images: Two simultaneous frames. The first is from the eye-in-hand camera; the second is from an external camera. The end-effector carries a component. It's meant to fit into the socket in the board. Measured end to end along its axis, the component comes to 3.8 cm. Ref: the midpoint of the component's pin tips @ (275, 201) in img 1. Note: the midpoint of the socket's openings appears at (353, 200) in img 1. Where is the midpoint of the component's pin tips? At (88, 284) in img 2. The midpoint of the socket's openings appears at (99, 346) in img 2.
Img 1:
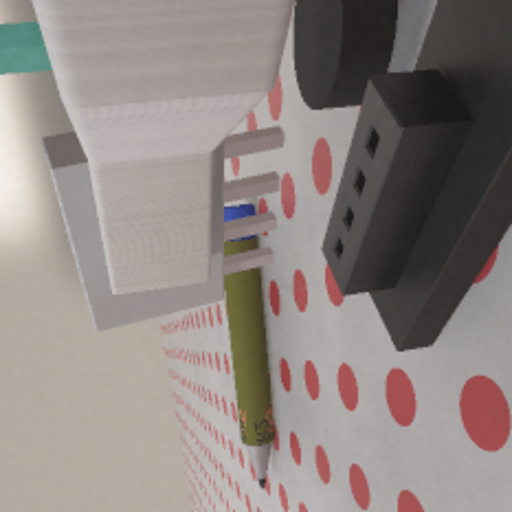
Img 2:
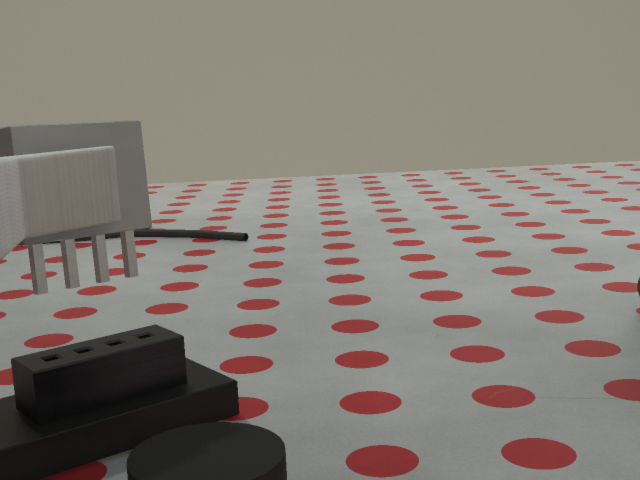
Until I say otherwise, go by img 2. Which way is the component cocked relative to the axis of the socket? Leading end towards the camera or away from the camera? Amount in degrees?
Towards, 6°
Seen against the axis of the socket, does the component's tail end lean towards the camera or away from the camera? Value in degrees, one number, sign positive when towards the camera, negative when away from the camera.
-6
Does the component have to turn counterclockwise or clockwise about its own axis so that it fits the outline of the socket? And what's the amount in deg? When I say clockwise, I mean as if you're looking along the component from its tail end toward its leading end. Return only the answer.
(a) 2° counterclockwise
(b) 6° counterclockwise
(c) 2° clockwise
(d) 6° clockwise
d
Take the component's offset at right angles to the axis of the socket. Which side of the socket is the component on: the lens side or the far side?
the lens side
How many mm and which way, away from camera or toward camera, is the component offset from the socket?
1 mm toward the camera.
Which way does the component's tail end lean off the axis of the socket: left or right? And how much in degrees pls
Left, 1°
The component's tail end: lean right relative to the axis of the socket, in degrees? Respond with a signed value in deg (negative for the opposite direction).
-1
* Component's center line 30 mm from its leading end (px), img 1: (116, 236)
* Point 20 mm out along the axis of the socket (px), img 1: (252, 212)
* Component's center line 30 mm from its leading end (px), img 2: (73, 158)
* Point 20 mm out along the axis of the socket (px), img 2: (91, 265)
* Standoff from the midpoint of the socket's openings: 16 mm
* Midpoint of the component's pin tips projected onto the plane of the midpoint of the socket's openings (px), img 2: (94, 347)
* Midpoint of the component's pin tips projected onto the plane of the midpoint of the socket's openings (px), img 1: (354, 191)
